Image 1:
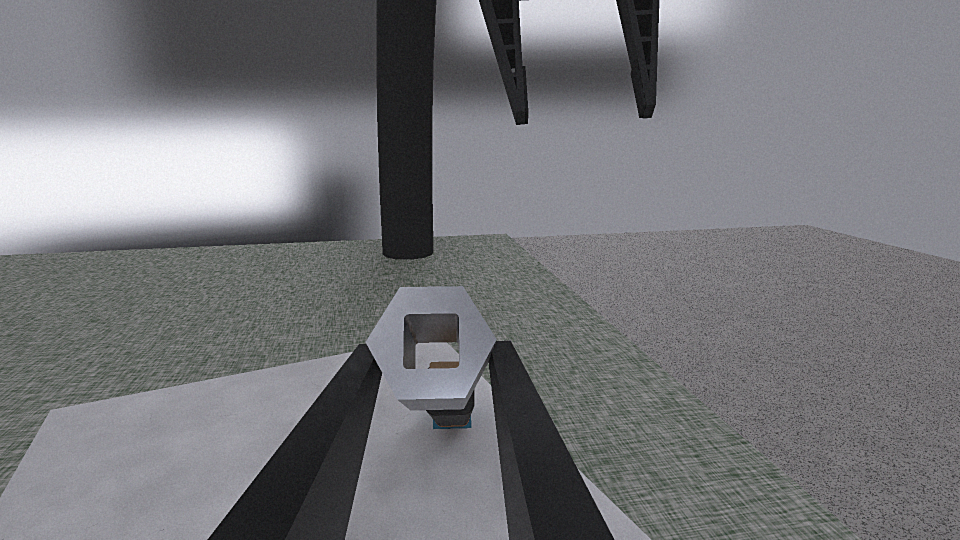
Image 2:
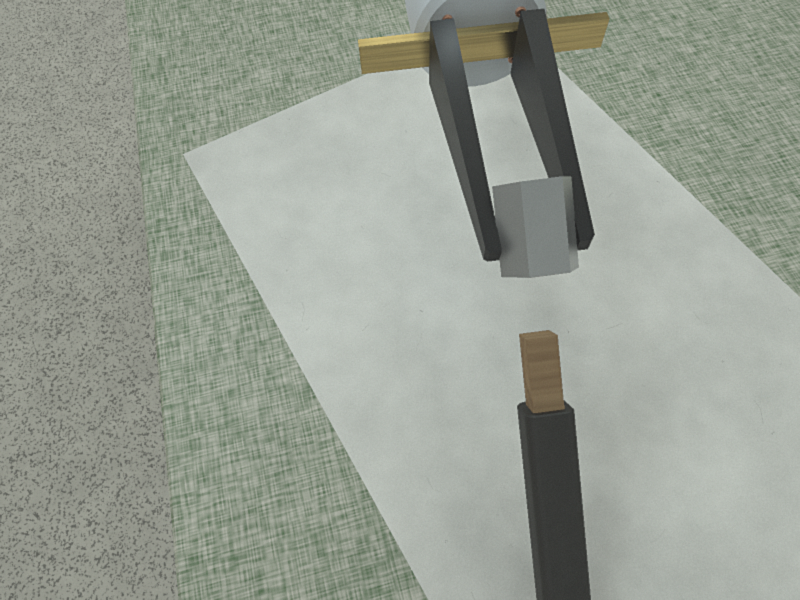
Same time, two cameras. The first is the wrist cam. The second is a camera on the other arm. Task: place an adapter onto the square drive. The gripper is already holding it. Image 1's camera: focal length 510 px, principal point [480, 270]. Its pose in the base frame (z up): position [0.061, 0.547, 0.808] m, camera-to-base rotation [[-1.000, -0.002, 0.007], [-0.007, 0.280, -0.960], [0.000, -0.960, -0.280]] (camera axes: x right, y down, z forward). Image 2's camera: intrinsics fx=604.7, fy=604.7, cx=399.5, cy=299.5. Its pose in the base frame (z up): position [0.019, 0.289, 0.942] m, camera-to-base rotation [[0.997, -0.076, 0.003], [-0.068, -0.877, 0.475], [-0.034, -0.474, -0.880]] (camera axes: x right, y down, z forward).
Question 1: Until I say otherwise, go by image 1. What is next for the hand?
Shift the adapter 3 mm right and 2 mm down in the image. Then slide it straight on.

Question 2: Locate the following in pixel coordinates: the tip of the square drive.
[447, 379]

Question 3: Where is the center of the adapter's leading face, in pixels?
[437, 364]

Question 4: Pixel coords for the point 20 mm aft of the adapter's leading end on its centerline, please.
[434, 352]

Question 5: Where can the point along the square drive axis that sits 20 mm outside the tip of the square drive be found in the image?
[446, 371]

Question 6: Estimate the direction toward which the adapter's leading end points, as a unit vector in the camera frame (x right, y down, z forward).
[-0.04, 0.33, 0.94]

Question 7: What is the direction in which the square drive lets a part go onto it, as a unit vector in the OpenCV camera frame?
[-0.04, 0.33, 0.94]

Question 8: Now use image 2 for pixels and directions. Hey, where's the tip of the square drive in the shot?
[537, 334]

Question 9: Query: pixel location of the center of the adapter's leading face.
[540, 272]

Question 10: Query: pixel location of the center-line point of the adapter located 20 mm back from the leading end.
[535, 221]

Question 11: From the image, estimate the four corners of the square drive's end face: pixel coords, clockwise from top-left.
[518, 333], [549, 329], [558, 335], [526, 339]

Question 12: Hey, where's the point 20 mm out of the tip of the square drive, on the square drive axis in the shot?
[533, 285]

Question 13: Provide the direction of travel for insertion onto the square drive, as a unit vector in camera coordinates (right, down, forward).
[0.12, 0.98, 0.13]

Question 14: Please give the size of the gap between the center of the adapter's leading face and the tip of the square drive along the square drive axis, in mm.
25

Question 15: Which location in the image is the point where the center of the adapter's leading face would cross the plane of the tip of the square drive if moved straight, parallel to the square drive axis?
[545, 334]

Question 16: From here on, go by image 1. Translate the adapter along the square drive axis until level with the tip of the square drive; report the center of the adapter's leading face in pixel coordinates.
[439, 375]
